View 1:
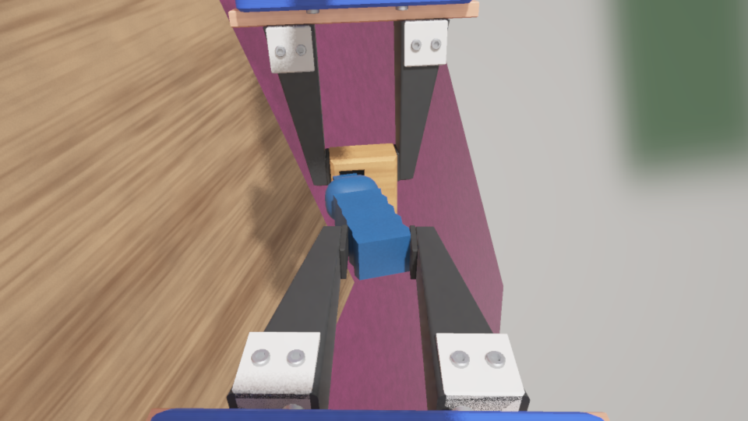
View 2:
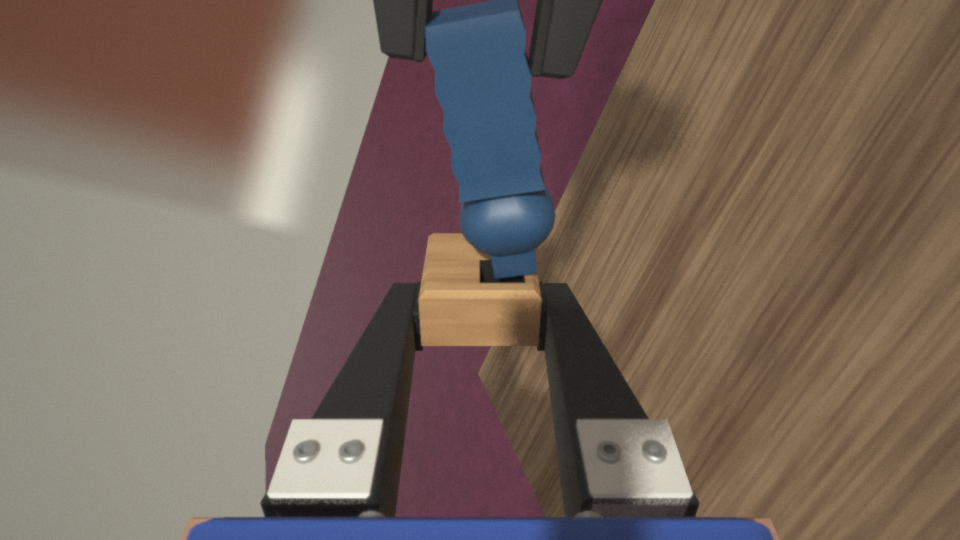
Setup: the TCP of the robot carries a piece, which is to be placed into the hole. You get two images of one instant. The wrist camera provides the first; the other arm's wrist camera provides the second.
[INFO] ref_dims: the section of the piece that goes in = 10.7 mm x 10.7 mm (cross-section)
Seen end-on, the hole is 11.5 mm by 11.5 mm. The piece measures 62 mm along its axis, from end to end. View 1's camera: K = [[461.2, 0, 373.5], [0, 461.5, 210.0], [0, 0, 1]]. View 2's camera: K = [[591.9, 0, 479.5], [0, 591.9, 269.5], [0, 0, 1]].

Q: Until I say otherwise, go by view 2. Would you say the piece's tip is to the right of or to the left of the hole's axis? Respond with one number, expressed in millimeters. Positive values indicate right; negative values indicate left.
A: 3.5
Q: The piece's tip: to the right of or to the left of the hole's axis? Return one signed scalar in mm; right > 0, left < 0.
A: 3.5
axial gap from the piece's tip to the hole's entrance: 1.3 mm
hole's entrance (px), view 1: (352, 181)
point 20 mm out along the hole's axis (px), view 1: (355, 203)
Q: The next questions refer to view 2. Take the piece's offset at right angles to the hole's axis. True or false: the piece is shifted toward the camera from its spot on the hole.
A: False
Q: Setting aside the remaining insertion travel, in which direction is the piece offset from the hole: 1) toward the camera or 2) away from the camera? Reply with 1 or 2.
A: 2
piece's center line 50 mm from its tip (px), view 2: (482, 70)
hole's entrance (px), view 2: (501, 270)
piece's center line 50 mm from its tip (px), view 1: (375, 240)
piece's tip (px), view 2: (515, 264)
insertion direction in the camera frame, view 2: [0.00, 0.86, 0.51]
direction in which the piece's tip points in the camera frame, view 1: [-0.27, -0.44, 0.85]
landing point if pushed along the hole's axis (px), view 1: (344, 183)
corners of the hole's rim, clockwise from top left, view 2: (479, 259), (522, 259), (525, 282), (479, 282)
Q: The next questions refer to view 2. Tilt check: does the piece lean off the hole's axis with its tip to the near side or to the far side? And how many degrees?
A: far side, 4°
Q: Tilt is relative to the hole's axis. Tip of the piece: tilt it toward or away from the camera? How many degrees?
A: Toward, 4°
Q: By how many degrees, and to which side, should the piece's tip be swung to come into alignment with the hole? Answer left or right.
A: 10 degrees, left
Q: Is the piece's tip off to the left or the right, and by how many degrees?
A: The right, 10°
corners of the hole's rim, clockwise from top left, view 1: (338, 171), (364, 169), (365, 191), (340, 193)
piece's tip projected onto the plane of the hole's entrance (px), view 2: (515, 269)
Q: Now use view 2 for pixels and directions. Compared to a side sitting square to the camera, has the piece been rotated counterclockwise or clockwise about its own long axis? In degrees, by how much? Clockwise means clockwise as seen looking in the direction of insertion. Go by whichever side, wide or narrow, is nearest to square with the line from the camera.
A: clockwise, 3°
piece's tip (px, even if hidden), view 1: (344, 185)
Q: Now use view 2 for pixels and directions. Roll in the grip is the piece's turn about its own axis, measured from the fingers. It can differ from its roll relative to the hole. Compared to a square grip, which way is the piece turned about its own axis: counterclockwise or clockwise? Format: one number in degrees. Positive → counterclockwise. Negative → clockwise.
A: 1
